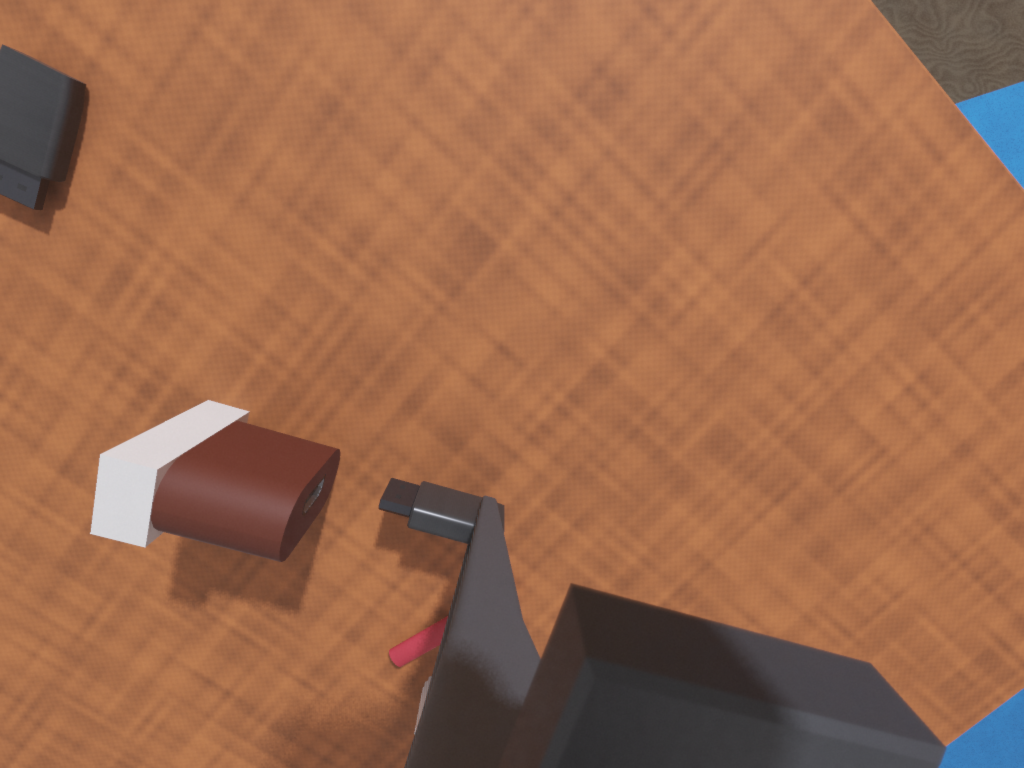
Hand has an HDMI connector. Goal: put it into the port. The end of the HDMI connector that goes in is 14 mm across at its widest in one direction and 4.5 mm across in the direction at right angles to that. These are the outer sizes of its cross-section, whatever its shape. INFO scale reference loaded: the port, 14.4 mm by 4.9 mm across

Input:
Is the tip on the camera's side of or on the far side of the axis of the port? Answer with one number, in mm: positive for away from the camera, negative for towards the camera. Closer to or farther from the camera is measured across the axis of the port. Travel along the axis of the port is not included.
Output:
4.4
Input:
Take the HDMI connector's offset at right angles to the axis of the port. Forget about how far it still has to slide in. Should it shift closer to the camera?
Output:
Yes
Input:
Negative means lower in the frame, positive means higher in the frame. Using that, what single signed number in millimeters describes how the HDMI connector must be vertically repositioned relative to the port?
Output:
-5.5 mm
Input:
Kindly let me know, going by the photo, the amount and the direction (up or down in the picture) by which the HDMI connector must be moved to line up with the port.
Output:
Down, 5.5 mm
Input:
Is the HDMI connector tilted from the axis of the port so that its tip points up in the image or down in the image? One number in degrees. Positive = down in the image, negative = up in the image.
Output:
0
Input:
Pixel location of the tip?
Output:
(384,494)
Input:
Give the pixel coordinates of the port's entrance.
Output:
(313,496)
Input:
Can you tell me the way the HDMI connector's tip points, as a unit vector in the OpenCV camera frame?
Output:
[-0.95, -0.29, -0.10]
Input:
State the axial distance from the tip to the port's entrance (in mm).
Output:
17.5
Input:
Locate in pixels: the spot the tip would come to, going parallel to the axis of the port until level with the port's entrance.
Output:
(323,477)
